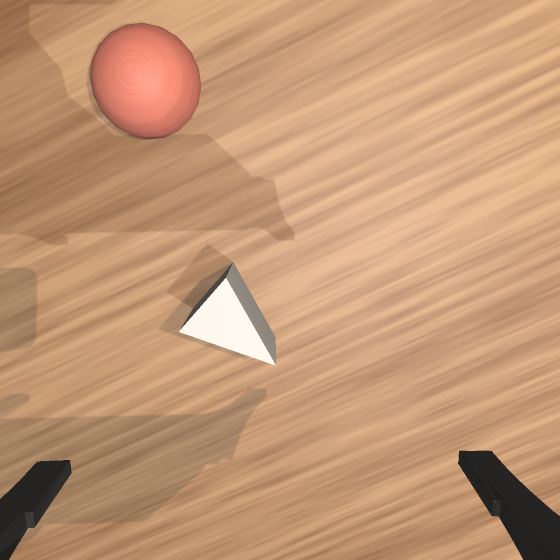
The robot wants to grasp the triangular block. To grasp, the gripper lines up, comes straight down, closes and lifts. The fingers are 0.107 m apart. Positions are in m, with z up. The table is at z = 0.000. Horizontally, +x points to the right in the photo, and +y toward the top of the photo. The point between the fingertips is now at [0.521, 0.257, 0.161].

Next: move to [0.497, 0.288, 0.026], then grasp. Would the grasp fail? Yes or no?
Yes

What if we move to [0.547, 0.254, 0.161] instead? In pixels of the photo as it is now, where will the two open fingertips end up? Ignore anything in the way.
[168, 474] and [550, 465]

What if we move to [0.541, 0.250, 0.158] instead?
[147, 479] and [520, 470]

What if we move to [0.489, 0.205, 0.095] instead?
[70, 483] and [317, 477]

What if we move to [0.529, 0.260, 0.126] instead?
[134, 397] and [441, 390]

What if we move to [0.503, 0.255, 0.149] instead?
[28, 446] and [383, 438]
